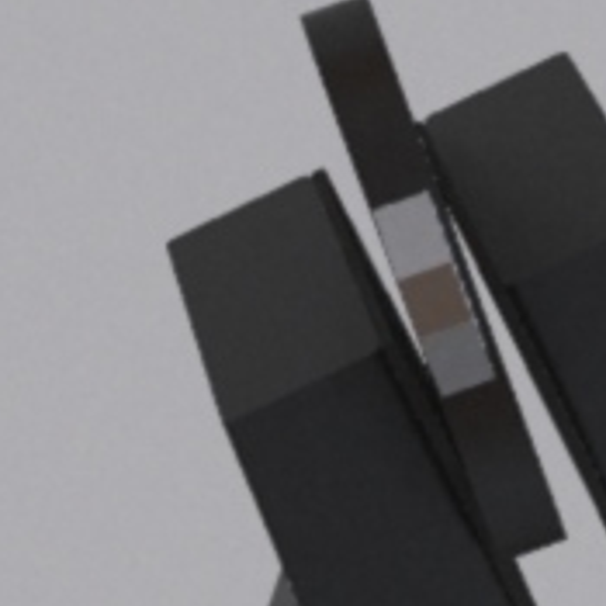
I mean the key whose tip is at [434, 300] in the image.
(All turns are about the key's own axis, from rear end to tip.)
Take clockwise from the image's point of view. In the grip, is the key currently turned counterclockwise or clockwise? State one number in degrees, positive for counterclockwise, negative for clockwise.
-6
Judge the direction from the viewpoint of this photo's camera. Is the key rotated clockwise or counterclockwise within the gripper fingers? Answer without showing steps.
Clockwise
